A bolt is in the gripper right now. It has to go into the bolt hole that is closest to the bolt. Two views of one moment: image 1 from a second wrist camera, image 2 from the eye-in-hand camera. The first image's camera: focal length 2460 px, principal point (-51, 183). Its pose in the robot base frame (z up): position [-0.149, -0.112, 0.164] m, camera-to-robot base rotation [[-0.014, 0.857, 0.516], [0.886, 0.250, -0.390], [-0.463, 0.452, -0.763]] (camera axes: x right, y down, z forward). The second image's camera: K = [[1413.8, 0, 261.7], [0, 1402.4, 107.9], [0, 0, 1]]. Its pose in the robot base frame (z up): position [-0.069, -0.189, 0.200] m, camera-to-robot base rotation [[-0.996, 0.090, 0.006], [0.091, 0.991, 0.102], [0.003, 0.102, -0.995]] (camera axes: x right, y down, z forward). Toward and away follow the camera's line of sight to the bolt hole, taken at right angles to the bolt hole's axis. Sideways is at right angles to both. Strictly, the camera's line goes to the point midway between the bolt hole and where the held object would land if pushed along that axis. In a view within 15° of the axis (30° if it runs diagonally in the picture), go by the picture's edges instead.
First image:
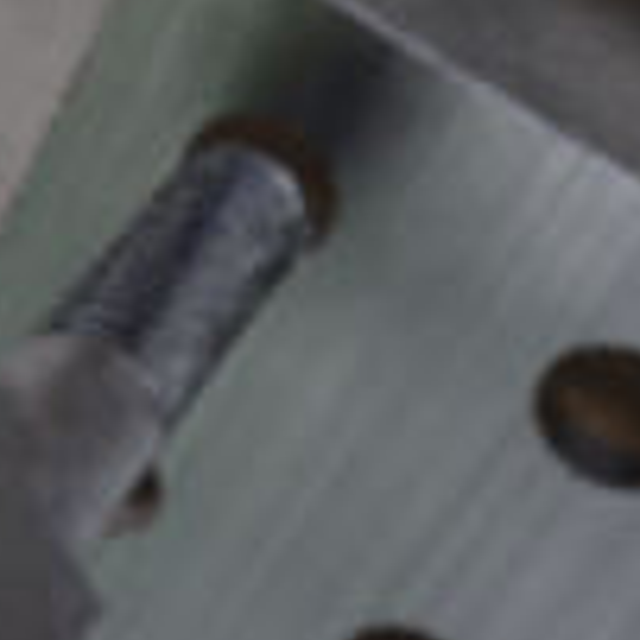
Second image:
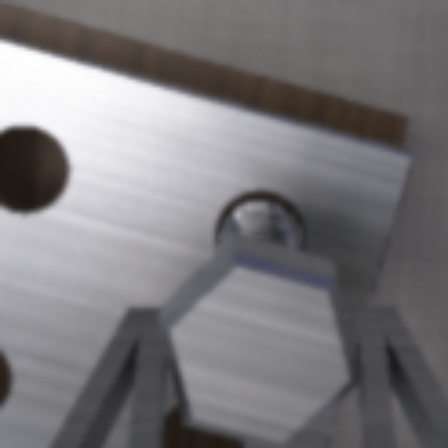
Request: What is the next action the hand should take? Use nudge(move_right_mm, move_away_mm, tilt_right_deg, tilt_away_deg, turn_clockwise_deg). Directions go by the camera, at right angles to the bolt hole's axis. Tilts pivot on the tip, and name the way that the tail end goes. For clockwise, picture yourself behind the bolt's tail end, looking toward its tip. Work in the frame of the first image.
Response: nudge(0.0, 0.0, 0, 0, 0)
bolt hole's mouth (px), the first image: (258, 187)
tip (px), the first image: (239, 211)
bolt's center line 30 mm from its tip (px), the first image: (34, 466)
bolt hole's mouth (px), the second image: (260, 234)
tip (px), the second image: (260, 240)
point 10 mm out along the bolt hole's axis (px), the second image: (260, 251)
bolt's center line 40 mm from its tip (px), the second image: (260, 328)
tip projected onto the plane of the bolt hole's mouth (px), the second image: (260, 235)
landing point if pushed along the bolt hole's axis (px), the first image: (258, 187)
